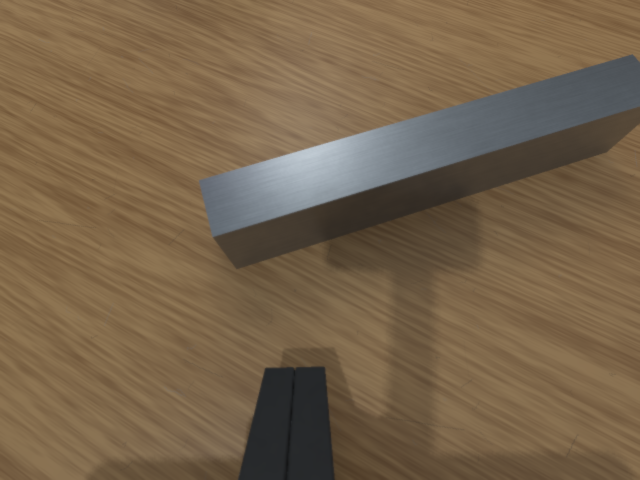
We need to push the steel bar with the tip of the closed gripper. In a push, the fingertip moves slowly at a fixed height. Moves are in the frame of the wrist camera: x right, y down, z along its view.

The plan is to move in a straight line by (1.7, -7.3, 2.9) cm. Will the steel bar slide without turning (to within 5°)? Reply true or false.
false

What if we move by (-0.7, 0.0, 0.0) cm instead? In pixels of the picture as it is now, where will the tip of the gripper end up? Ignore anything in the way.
(272, 382)

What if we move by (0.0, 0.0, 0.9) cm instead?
(297, 372)
